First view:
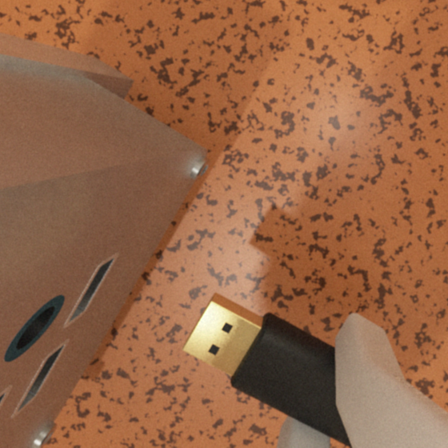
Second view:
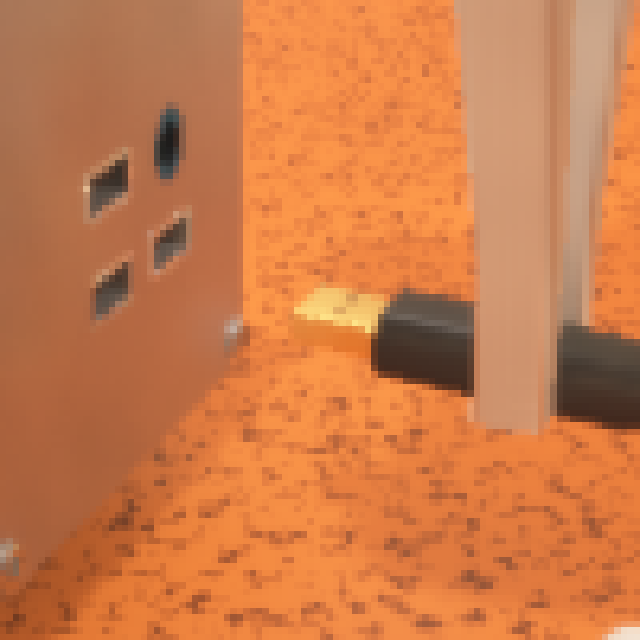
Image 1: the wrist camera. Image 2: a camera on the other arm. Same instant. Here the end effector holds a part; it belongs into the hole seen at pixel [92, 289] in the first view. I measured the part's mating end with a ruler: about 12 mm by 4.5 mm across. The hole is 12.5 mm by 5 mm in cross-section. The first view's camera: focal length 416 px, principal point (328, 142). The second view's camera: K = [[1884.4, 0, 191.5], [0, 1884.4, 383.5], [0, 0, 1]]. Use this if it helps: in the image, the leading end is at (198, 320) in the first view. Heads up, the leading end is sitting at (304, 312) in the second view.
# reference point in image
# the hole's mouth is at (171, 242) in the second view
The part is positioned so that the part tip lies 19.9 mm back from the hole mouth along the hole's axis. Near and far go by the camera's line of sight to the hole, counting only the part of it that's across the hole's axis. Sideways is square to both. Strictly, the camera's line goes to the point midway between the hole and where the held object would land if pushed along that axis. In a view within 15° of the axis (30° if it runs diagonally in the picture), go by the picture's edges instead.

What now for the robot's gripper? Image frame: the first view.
Tilt the part's rear end 3 deg down in the image and 4 deg towards the camera, pivoting on its leading end. Shift the part 4.8 mm down in the image and 6.6 mm towards the camera. Then push it straight in.

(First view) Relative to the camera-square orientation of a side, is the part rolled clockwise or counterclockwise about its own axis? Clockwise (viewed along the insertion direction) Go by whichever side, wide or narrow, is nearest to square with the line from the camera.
counterclockwise

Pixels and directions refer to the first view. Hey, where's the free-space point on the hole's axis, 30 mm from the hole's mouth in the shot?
(228, 370)

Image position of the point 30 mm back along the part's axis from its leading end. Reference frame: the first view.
(321, 385)

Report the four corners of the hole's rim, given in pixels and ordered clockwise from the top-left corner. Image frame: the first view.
(100, 265), (115, 256), (84, 310), (67, 323)

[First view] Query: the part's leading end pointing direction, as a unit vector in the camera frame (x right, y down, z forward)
[-0.86, -0.51, -0.10]

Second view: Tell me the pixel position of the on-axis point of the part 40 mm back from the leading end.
(586, 375)

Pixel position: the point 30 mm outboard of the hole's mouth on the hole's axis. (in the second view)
(374, 267)

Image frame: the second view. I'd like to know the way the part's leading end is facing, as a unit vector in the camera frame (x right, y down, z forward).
[-0.92, -0.22, 0.31]

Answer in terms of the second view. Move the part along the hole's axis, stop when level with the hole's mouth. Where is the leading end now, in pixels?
(173, 295)

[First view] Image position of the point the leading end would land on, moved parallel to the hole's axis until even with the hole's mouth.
(116, 271)
